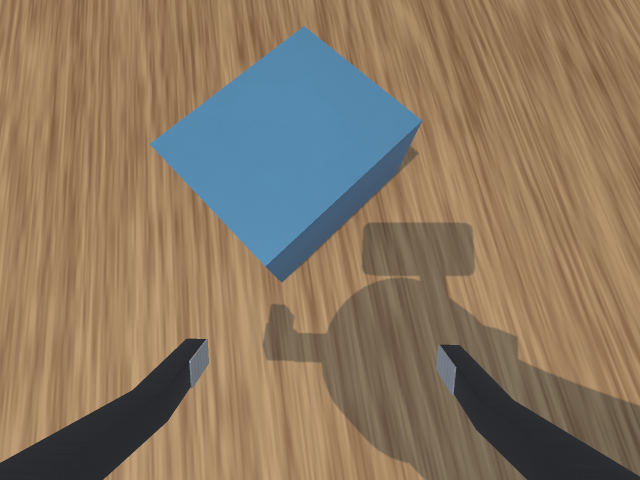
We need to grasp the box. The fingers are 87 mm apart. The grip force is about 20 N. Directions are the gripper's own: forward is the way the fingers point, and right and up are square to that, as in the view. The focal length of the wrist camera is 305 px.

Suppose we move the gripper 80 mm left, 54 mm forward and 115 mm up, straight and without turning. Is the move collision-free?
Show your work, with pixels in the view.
Path of the gripper's tip: (322, 354) to (164, 77)
Height above the table: 74 mm to 74 mm
Nothing is in the way.
Answer: Yes.

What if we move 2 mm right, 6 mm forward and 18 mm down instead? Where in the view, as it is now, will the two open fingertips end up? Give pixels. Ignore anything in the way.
(221, 383) and (433, 389)

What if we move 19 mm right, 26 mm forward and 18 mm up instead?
(270, 285) and (462, 289)
